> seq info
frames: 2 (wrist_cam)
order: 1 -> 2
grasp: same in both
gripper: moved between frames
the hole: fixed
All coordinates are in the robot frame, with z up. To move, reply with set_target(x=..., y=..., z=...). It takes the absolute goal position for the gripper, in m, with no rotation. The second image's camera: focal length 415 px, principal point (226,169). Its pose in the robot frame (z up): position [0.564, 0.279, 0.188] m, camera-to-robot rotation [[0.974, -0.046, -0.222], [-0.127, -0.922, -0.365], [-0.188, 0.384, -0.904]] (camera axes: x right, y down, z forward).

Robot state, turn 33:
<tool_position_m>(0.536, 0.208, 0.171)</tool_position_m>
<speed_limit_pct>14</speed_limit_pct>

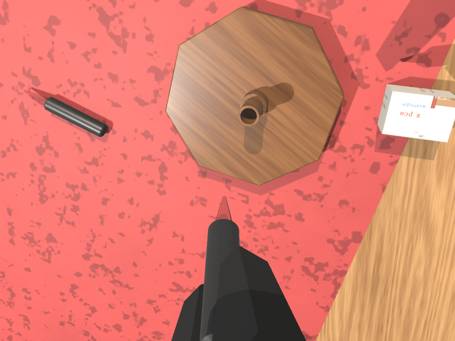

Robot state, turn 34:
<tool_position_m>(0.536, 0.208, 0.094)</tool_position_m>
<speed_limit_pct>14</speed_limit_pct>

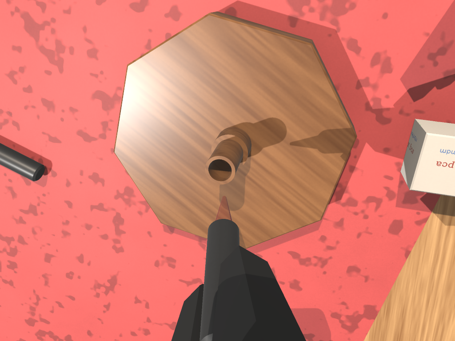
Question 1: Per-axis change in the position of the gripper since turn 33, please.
(0.000, 0.000, -0.077)
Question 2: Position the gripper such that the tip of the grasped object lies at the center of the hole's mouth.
set_target(x=0.534, y=0.215, z=0.086)
